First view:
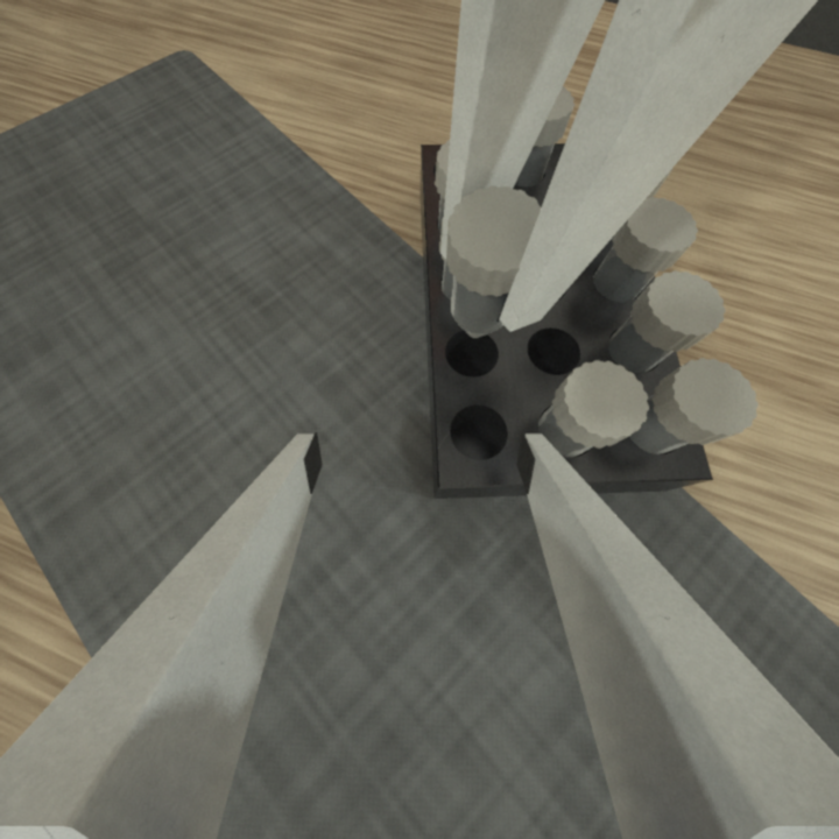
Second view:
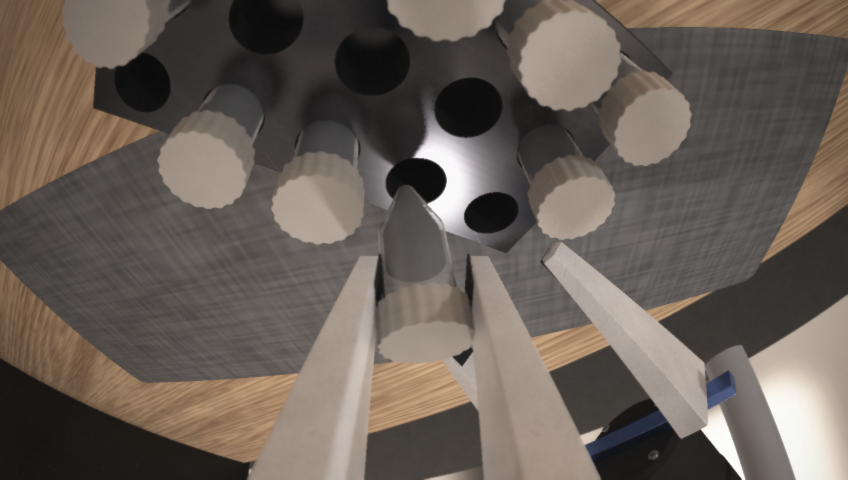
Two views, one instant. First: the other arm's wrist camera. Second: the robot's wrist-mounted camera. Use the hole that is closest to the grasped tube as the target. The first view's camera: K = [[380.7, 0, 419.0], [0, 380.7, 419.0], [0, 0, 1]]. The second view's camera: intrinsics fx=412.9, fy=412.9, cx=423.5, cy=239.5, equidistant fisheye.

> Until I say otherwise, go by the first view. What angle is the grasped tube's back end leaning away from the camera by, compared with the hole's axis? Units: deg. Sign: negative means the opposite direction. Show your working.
If it were straight, the grasped tube would be seen about 33° from end-on
It's seen about 28° from end-on
Its back end leans 33 - 28 = 5° toward the camera, so its leading end points away from the camera
Answer: -5
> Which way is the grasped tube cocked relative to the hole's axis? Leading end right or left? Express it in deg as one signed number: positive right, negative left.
1
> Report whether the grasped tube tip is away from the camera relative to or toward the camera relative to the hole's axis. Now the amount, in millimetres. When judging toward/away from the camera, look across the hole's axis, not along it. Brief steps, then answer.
The first view: leading end at (475, 331), hole at (471, 352)
The second view: leading end at (405, 190), hole at (416, 183)
Let g be the gap along the axis, d the offset away from the first view's camera, and s the offset to the right in the first view
s ≈ -1.2 mm
In the first view it looks 8.7 mm out along the axis: 0.5 g + 0.86 d + 0.01 s = 8.7
In the second view it looks 2.2 mm out along the axis: 0.62 g - 0.63 d - 0.47 s = 2.2
Solving: g = 8.1 mm, d = 5.4 mm
Answer: Away, 5.4 mm
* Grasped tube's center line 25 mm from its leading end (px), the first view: (482, 299)
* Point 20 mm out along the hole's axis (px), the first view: (479, 327)
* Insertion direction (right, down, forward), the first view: [-0.02, 0.33, 0.95]
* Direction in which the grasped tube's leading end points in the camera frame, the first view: [0.04, 0.25, 0.97]
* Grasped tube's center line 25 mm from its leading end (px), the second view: (413, 244)
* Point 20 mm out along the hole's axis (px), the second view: (420, 218)
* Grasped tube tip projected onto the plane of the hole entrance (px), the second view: (404, 176)
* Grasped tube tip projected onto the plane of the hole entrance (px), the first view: (472, 341)
